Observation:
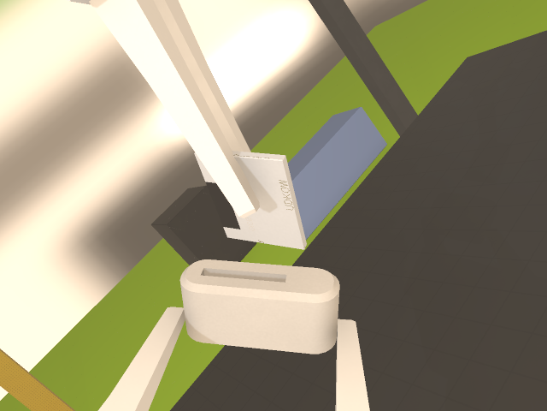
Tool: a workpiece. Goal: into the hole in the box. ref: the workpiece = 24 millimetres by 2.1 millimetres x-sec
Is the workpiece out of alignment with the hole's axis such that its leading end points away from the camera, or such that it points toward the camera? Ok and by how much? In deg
Away, 14°
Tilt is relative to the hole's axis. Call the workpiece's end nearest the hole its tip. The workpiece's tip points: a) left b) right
b
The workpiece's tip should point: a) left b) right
a
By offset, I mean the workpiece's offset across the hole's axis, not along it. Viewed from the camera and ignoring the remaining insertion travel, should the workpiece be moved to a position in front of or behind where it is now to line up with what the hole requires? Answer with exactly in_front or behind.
behind
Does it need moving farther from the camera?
Yes.
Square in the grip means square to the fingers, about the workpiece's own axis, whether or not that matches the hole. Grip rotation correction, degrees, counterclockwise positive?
+16°
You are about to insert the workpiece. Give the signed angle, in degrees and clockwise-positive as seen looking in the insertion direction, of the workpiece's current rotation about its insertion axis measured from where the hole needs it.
+14°
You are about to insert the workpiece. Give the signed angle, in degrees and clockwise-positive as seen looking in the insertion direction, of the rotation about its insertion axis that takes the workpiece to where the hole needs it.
-14°
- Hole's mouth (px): [243, 275]
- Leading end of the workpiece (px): [266, 241]
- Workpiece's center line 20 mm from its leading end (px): [249, 189]
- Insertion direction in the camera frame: [0.02, 0.87, 0.49]
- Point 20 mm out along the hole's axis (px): [240, 217]
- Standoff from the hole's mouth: 12.5 mm
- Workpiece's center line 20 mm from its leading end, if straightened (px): [264, 177]
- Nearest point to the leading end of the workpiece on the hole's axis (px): [241, 239]
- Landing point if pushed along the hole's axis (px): [267, 276]
